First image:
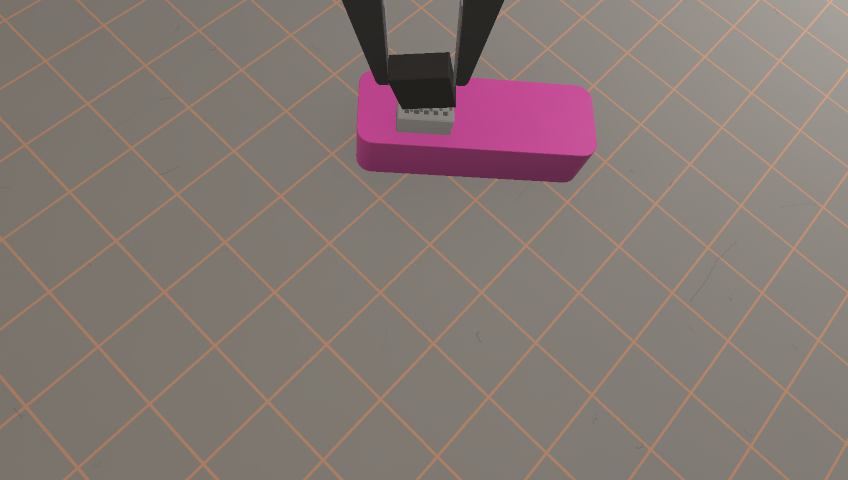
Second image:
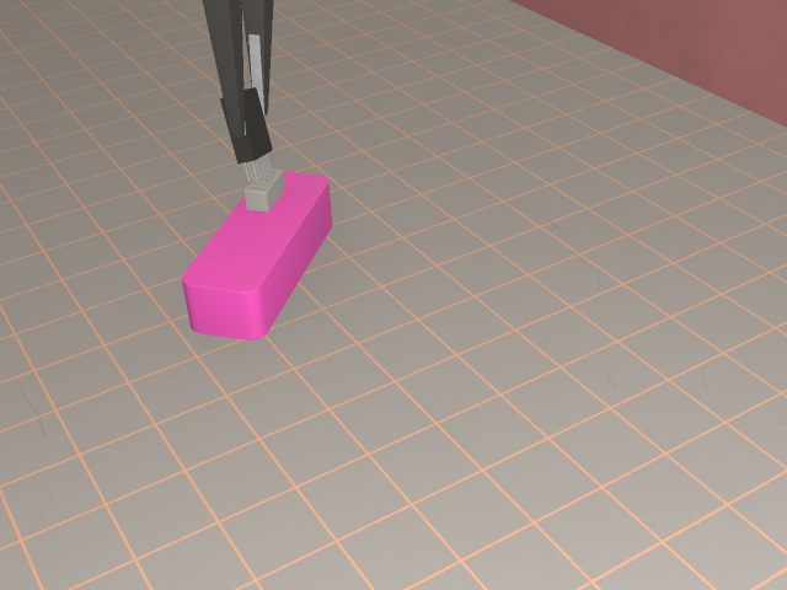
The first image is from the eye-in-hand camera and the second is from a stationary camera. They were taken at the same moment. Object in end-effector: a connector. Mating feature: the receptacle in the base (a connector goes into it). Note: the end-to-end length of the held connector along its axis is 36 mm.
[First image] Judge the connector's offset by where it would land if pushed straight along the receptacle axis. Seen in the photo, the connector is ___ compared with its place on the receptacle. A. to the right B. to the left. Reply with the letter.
A
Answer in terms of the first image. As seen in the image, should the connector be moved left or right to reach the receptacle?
Left
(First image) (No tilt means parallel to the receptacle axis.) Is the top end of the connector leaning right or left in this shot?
Left.
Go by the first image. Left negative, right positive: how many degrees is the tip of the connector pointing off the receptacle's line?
10°
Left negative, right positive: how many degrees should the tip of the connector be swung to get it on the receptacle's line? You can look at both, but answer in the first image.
-10°
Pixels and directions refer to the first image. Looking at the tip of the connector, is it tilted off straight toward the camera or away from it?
Away
